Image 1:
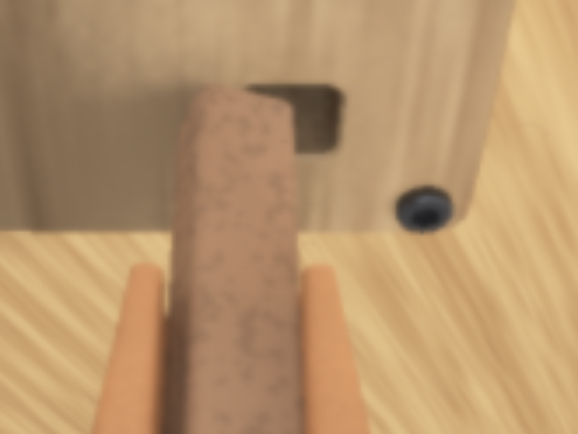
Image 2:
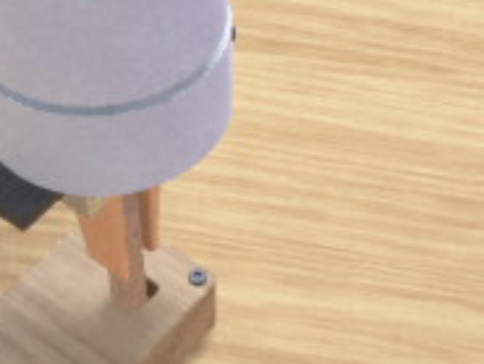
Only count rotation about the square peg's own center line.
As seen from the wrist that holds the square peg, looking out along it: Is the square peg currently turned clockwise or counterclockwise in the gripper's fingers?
clockwise
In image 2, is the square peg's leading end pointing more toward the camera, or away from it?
away
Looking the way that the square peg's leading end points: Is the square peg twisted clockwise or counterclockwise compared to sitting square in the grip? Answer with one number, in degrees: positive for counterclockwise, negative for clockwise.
-18
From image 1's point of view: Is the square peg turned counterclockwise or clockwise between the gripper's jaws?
clockwise
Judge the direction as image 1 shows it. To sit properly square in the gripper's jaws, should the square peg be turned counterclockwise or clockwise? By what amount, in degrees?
counterclockwise, 18°
